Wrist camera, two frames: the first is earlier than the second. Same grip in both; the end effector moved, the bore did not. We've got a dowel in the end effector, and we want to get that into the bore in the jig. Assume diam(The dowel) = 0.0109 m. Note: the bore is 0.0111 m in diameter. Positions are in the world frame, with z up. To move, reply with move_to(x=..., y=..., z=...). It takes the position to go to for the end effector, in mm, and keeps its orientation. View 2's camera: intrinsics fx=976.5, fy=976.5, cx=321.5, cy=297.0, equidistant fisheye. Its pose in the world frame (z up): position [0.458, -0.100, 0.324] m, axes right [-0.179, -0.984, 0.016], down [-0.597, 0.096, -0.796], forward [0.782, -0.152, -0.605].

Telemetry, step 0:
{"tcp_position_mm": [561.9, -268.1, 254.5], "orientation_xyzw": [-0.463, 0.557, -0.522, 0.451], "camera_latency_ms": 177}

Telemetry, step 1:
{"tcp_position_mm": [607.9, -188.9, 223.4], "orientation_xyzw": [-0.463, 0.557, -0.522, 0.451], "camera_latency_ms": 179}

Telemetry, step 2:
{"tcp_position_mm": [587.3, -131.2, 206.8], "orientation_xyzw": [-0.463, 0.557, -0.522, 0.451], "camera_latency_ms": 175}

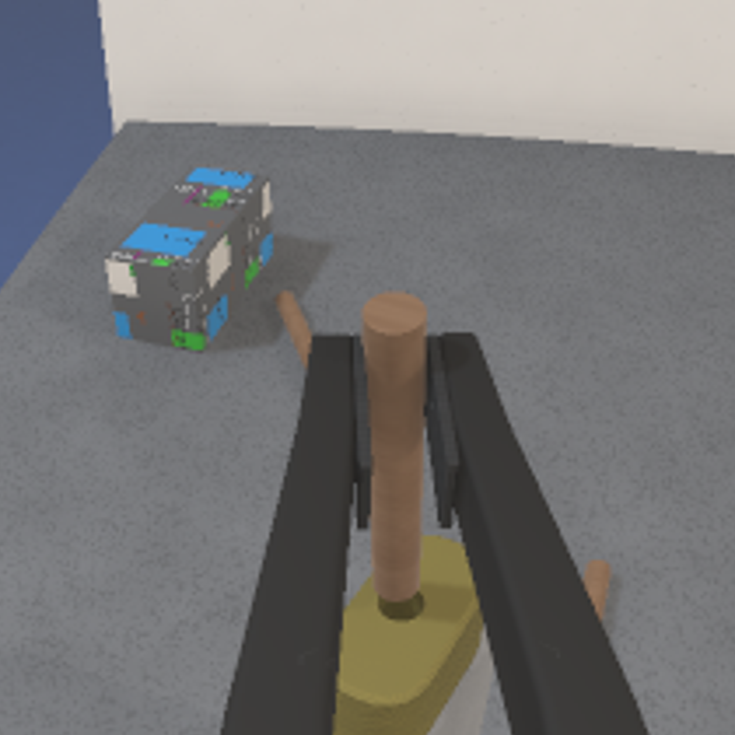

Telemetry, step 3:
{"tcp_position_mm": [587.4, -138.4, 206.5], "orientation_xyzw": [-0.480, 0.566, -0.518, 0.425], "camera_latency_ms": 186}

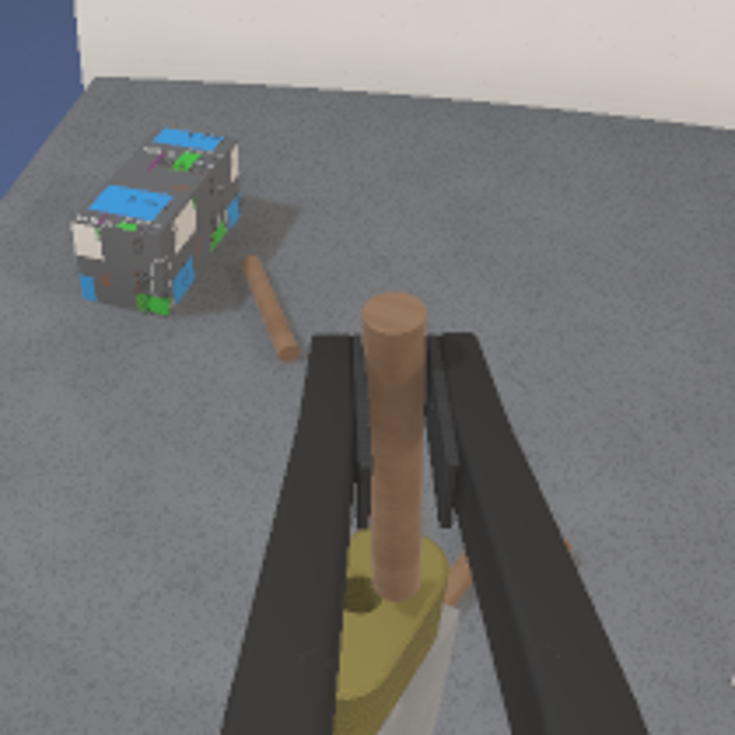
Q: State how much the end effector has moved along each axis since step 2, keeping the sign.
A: [0.1, -7.2, -0.3]
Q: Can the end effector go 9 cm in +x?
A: move_to(x=677.4, y=-138.4, z=206.5)
